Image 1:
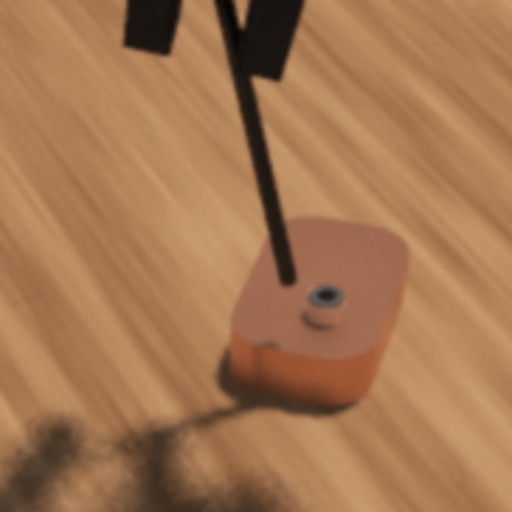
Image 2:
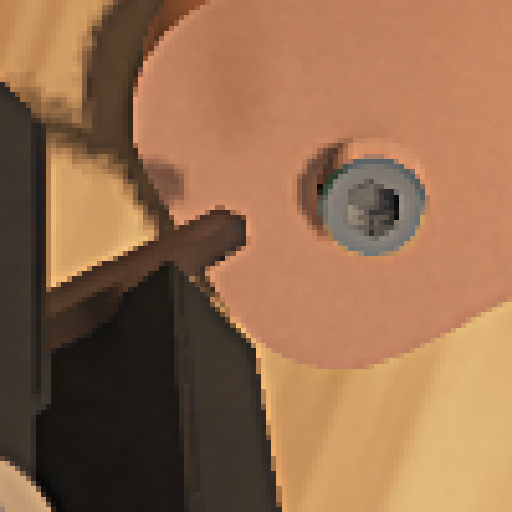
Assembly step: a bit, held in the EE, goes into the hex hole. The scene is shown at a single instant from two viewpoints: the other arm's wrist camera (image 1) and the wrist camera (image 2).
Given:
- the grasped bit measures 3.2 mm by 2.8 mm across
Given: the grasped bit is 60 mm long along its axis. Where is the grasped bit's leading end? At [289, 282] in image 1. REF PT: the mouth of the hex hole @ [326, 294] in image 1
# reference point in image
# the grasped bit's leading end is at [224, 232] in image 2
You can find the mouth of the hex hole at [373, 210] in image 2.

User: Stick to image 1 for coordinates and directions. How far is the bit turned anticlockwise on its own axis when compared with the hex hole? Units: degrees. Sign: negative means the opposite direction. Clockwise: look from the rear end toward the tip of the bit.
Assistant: 9

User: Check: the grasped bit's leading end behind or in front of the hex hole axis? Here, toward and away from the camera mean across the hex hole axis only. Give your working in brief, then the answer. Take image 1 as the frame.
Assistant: Image 1: tip at [289, 282], hex hole at [326, 294]
Image 2: tip at [224, 232], hex hole at [373, 210]
Let g be the gap along the axis, d the offset away from image 1's camera, and s the offset to the right in image 1
s ≈ -6.4 mm
In image 1 it looks 1.6 mm out along the axis: 0.81 g + 0.58 d + 0.01 s = 1.6
In image 2 it looks 1.4 mm out along the axis: 0.32 g - 0.62 d + 0.71 s = 1.4
Solving: g = 6.5 mm, d = -6.2 mm
=> In front

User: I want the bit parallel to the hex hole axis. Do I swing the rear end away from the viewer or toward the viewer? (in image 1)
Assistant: Toward

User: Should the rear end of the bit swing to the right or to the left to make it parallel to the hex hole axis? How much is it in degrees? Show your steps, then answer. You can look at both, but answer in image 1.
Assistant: Tip at [289, 282]
30 mm back along its center line: [249, 110]
If it were straight, that would be at [301, 112]
The difference has a component of 52.5 px to the left
At about 6.54 px/mm, that's 52.5 / 6.54 = 8.0 mm
Its rear end leans asin(8.0 / 30) = 15° that way, so its tip points to the right
=> 15° right
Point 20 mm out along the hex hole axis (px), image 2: [372, 323]
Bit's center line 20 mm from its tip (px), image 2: [164, 263]
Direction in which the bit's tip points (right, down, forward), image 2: [0.21, -0.08, 0.97]
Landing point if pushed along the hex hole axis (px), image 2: [227, 198]
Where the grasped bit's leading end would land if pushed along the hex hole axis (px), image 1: [287, 315]
